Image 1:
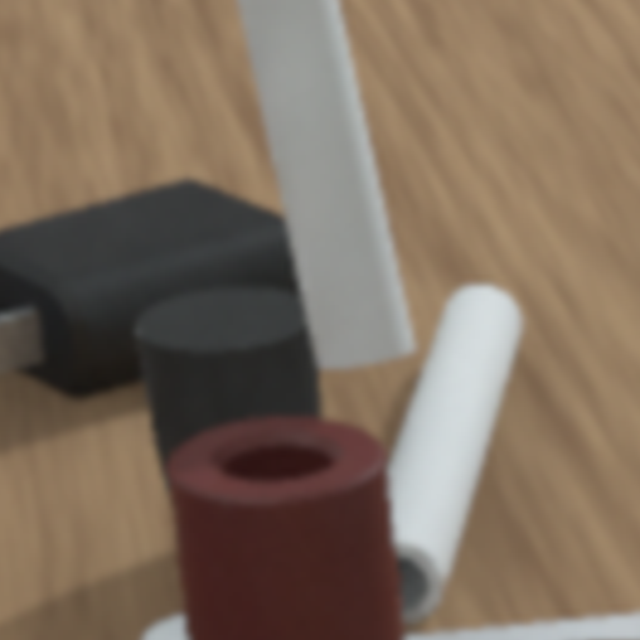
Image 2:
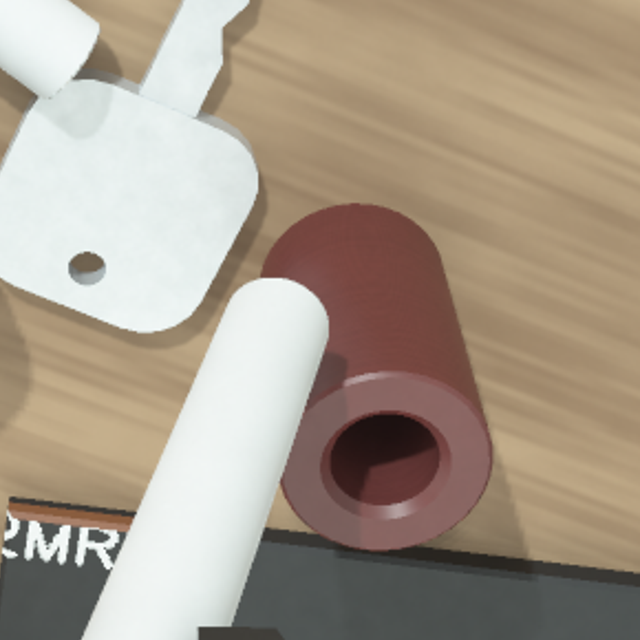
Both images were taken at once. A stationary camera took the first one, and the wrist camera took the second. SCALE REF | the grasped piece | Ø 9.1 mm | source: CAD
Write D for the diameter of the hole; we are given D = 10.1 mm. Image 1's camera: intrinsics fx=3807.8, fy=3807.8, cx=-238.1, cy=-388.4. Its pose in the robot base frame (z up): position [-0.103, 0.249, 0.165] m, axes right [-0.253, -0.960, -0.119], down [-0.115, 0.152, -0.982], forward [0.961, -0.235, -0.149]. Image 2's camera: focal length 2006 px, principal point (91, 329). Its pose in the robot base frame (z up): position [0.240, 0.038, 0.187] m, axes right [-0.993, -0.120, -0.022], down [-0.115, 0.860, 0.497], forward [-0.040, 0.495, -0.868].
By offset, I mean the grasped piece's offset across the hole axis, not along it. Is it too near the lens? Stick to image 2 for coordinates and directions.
Yes
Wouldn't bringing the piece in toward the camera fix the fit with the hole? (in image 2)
No
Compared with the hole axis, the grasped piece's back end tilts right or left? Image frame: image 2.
left
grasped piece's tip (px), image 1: (366, 357)
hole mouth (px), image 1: (276, 456)
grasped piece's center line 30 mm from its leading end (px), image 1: (296, 41)
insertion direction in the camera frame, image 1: [0.12, 0.98, 0.15]
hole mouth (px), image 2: (385, 465)
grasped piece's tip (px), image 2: (276, 324)
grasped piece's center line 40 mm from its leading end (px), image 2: (170, 600)
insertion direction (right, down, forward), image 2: [0.02, -0.50, 0.87]
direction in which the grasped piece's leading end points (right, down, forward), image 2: [0.26, -0.48, 0.84]
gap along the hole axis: 2.2 mm
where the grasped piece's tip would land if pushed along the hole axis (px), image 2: (275, 311)
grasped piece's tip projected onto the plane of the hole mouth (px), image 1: (368, 380)
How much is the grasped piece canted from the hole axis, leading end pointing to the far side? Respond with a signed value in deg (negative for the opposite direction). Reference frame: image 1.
-12
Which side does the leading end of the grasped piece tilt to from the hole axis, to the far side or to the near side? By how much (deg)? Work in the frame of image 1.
near side, 12°
